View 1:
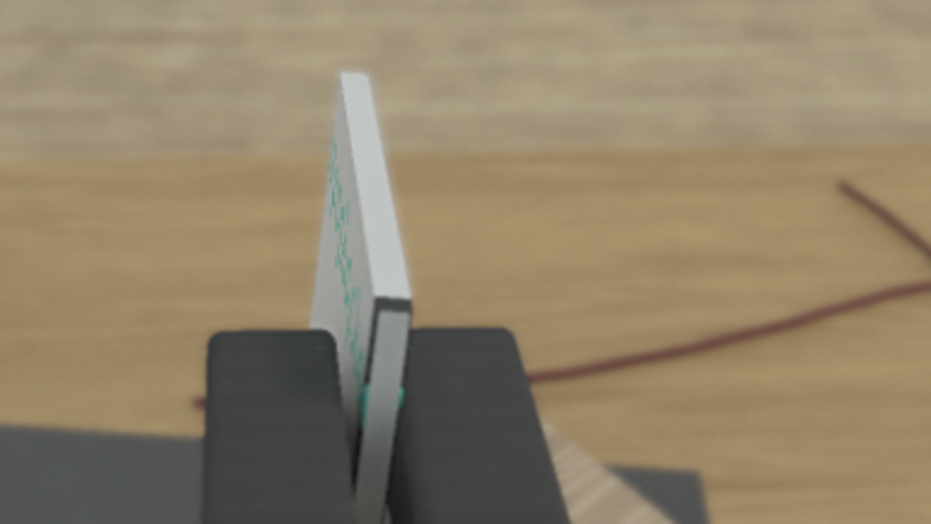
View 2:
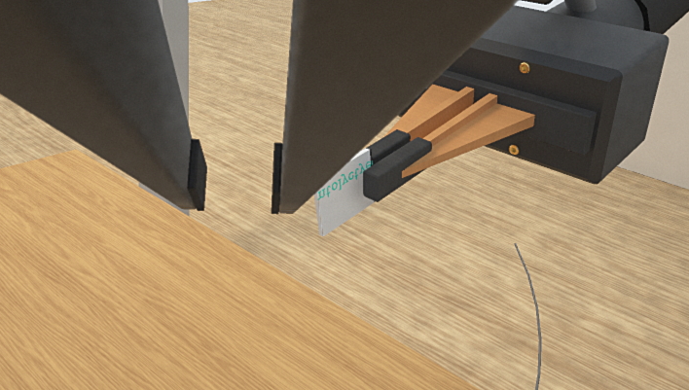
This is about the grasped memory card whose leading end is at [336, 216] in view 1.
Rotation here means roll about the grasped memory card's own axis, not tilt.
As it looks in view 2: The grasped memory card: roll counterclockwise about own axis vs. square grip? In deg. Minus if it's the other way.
6
